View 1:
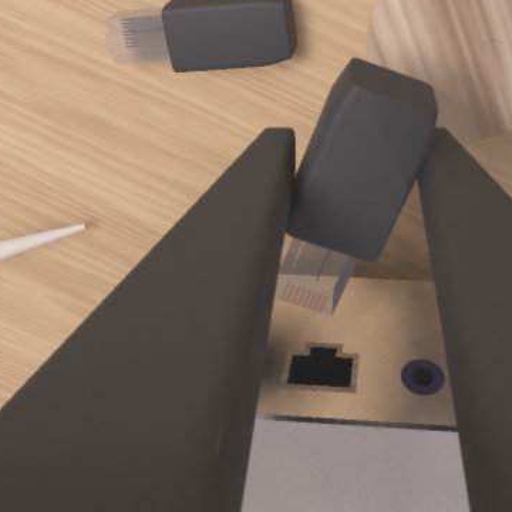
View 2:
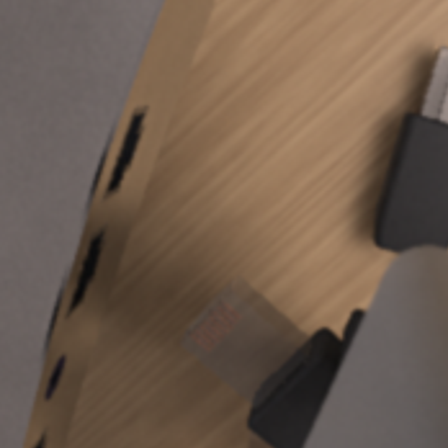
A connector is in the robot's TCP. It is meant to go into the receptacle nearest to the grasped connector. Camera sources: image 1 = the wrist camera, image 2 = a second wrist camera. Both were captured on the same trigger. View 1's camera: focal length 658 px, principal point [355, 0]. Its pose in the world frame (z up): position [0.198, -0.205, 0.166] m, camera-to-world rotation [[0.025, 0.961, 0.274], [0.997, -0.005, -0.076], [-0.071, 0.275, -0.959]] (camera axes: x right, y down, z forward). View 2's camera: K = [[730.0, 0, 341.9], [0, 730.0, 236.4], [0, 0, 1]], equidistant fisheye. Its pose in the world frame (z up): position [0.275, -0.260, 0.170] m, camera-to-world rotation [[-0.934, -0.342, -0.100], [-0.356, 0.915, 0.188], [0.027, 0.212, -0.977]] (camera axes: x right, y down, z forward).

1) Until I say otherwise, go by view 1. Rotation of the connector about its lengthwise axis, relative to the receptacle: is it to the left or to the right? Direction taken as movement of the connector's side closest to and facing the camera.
right

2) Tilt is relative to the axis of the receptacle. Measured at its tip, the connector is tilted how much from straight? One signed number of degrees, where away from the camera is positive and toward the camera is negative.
+4°

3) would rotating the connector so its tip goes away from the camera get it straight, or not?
no

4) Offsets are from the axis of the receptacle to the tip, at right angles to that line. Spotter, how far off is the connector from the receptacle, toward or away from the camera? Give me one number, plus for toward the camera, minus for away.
+2 mm

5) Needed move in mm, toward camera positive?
-2 mm

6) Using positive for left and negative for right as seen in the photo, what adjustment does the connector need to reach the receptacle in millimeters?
-3 mm

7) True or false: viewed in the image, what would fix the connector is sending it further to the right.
True
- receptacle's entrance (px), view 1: [320, 370]
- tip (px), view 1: [301, 293]
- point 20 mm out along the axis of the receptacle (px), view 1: [318, 281]
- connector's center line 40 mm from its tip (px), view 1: [385, 102]
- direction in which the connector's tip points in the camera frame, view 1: [-0.36, 0.89, 0.29]
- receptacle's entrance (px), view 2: [86, 270]
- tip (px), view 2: [208, 308]
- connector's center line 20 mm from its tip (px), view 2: [309, 395]
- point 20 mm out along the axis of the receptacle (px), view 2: [208, 319]
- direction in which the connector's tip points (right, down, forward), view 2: [-0.73, -0.67, -0.16]
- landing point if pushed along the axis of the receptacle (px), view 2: [86, 258]
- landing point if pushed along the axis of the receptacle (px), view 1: [303, 382]

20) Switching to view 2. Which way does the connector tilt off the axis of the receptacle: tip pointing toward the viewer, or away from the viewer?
toward

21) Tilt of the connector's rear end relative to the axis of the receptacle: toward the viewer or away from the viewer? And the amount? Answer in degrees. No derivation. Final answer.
away, 7 degrees
